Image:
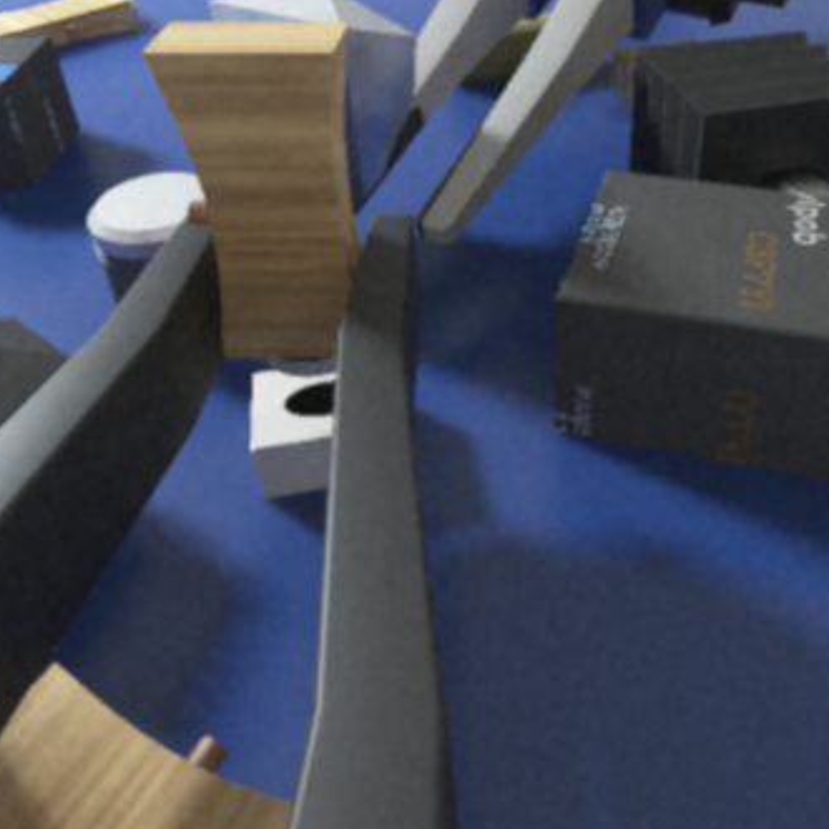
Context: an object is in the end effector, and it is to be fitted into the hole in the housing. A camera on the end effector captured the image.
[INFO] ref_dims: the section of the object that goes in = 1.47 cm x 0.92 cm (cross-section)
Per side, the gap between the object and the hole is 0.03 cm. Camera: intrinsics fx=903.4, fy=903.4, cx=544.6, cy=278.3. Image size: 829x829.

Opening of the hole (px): (326, 398)
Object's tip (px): (311, 360)
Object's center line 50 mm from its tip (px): (259, 90)
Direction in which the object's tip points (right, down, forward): [0.00, 0.82, 0.58]
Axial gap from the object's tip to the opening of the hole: 11 mm
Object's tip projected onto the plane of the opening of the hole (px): (320, 406)
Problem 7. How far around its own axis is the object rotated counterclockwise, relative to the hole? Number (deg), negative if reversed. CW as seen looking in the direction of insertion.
-14
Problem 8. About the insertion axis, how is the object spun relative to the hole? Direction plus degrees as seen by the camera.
CW 14°
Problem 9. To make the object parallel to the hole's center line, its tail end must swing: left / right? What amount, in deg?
0°
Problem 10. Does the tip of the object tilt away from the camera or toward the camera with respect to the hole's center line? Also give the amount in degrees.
0°
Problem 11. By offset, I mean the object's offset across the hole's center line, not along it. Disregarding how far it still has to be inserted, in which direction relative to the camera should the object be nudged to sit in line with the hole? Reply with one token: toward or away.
away
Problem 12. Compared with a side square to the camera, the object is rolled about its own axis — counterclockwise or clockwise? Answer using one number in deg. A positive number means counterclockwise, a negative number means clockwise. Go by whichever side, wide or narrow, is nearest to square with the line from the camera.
-19
